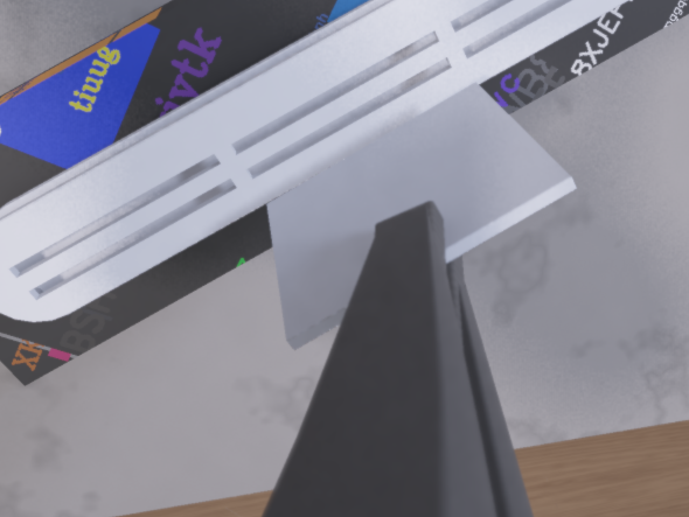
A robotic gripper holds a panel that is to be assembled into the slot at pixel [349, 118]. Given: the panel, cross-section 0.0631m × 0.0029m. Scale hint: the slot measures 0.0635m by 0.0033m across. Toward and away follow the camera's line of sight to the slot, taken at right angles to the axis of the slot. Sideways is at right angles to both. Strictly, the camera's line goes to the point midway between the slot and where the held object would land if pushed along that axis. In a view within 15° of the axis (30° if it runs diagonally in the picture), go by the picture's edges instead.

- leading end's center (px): (373, 147)
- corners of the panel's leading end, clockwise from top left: (266, 203), (475, 81), (480, 91), (272, 212)
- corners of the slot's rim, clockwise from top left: (245, 169), (447, 56), (452, 67), (252, 179)
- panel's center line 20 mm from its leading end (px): (387, 176)
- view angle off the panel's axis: 22.9 degrees
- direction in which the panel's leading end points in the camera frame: [-0.23, -0.47, 0.85]
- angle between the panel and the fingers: 14.2 degrees
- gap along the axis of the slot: 15.2 mm
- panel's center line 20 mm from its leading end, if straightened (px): (387, 170)
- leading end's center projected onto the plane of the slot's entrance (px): (364, 132)
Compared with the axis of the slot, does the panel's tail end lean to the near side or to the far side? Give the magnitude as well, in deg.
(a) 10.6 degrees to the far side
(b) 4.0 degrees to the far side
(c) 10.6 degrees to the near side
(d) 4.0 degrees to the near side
b
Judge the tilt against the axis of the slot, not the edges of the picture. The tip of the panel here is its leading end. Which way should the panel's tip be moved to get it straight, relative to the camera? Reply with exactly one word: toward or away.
away
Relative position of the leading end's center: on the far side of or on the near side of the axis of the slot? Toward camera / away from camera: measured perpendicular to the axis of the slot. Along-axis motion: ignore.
far side
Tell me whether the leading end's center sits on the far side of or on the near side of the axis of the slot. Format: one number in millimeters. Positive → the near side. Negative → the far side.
-5.5
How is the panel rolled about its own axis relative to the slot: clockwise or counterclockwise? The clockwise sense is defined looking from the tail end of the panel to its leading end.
counterclockwise
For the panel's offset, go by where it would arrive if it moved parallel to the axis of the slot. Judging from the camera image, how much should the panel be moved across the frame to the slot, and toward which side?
1.5 mm toward the left
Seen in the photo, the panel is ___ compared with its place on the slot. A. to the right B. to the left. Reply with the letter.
A
